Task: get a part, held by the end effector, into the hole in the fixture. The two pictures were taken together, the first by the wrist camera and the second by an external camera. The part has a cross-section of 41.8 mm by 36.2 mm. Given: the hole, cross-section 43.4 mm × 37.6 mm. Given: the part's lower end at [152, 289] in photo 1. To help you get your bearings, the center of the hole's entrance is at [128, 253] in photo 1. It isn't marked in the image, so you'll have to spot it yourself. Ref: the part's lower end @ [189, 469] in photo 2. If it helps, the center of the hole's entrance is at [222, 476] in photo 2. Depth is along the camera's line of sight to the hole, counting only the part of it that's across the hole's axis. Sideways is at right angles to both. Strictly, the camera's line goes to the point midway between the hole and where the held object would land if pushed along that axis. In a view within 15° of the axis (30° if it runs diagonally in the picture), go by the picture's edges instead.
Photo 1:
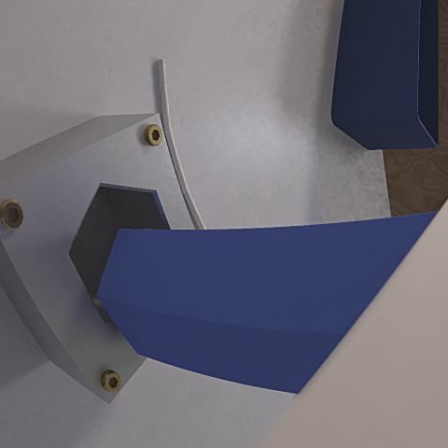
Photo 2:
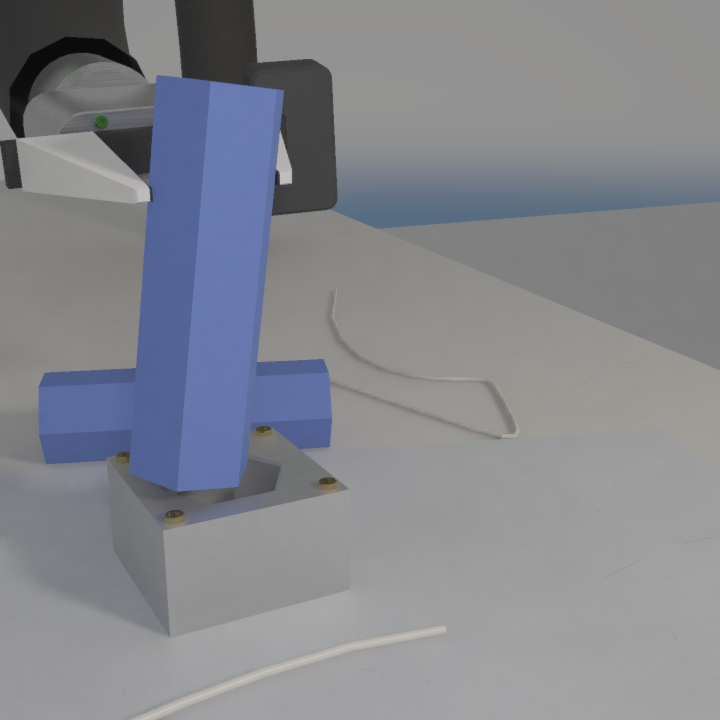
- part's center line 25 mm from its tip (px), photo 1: [207, 297]
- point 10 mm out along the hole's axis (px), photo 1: [149, 259]
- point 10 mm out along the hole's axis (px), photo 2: [221, 448]
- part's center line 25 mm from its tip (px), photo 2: [195, 398]
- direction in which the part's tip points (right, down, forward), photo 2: [-0.12, 0.96, 0.24]
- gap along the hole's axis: 4.7 mm
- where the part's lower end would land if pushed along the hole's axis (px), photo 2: [190, 481]
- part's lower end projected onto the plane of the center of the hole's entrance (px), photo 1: [143, 286]

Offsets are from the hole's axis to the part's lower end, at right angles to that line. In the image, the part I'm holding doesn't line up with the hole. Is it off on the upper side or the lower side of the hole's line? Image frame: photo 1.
lower

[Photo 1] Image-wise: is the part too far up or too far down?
Too far down

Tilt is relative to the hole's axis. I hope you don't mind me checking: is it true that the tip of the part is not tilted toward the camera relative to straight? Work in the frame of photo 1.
Yes

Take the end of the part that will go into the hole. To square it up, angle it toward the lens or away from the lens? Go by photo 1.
Toward the lens

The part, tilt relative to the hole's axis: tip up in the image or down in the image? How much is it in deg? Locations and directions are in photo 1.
6° down

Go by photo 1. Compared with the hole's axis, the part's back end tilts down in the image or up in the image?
up

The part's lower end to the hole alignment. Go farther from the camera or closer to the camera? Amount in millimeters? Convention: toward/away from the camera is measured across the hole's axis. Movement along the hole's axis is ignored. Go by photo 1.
8.1 mm closer

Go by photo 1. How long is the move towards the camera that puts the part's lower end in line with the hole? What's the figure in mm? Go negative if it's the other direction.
8.1

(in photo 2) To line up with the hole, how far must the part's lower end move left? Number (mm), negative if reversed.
-11.2

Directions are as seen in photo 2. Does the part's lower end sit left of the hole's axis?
yes

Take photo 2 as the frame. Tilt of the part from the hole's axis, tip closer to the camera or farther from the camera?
closer

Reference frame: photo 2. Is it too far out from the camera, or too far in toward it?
Too far in toward the camera, 3.2 mm.

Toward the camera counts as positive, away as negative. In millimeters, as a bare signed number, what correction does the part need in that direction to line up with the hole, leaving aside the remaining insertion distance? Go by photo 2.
-3.2
